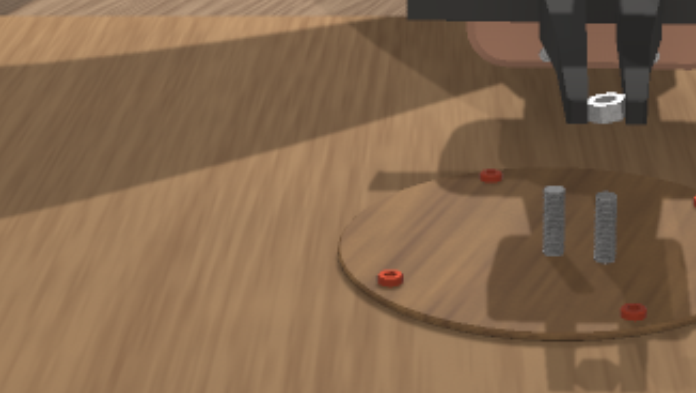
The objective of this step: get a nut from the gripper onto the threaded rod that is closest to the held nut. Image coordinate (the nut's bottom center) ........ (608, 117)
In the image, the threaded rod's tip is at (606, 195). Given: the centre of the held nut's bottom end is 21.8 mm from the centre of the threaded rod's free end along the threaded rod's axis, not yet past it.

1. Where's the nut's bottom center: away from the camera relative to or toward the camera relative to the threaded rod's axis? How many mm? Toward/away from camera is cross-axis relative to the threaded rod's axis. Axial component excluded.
away, 0.1 mm
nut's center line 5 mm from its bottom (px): (605, 99)
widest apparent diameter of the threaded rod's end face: 22 px
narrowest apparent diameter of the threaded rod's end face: 8 px
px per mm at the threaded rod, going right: 3.7
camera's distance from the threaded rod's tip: 51.8 cm
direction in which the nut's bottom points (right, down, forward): [0.13, 0.95, 0.28]
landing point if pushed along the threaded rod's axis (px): (606, 195)
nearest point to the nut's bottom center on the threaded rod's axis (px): (608, 117)
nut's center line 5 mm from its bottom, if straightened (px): (608, 99)
